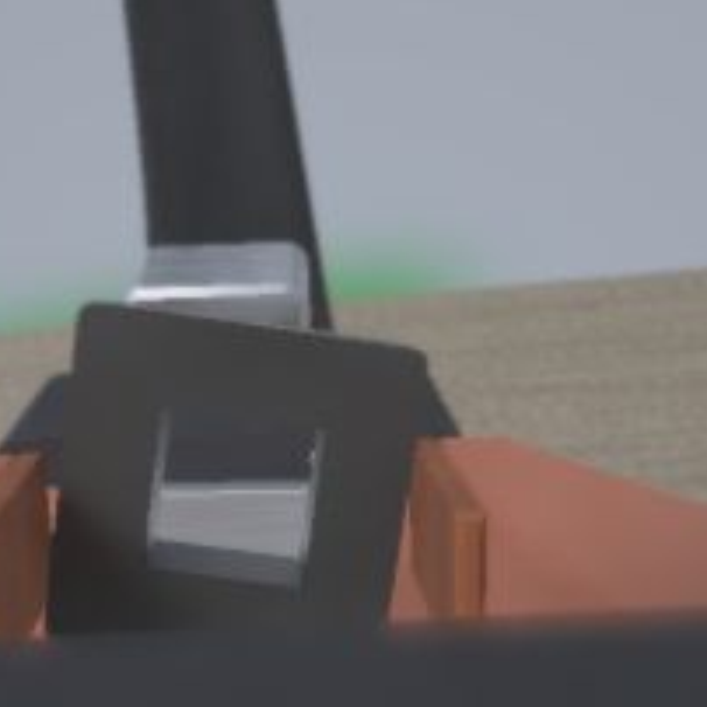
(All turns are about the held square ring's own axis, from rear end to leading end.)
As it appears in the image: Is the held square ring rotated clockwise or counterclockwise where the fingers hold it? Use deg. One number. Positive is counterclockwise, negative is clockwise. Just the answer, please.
-10
